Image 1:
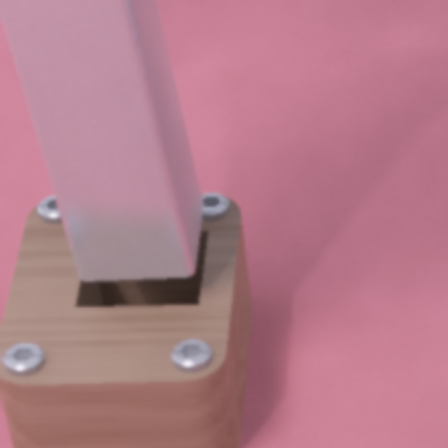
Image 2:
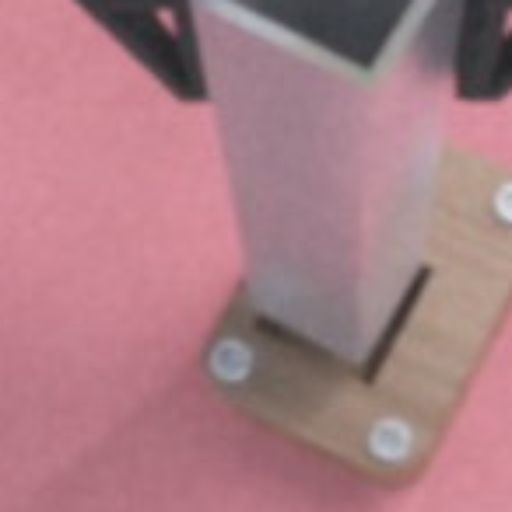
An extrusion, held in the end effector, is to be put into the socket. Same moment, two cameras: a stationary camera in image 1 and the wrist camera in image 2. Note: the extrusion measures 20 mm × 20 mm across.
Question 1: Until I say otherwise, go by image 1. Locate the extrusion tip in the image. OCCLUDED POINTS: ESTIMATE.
[142, 239]
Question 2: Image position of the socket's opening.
[143, 268]
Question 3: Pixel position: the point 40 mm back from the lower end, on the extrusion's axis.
[94, 56]
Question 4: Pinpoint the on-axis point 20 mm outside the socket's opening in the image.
[127, 176]
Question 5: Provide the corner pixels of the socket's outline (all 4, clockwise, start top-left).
[89, 233], [208, 231], [199, 305], [74, 307]
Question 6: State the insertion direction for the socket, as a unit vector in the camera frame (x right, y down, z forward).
[-0.03, 0.72, 0.69]
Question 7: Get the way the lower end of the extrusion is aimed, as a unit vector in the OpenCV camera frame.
[0.01, 0.65, 0.76]
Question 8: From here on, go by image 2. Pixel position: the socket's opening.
[343, 298]
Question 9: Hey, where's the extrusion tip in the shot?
[336, 281]
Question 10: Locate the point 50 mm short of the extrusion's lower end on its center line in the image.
[335, 135]
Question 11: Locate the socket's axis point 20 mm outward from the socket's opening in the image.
[331, 260]
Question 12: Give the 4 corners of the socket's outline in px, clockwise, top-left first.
[315, 212], [434, 269], [371, 387], [252, 328]
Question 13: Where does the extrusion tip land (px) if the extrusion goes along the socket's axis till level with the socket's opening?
[340, 293]
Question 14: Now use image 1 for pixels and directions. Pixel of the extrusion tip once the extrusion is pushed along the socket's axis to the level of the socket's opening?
[147, 270]
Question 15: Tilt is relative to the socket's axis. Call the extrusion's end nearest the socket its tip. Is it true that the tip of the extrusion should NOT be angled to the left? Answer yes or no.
no
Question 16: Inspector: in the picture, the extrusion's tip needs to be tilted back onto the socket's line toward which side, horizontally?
Left
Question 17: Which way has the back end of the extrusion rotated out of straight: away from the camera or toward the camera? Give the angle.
Toward the camera, 4.7°
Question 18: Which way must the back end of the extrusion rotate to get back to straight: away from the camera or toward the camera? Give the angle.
Away from the camera, 4.7°
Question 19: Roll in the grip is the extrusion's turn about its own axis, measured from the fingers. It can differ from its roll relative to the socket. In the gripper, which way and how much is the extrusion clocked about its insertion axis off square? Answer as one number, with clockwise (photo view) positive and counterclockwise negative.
29.4°
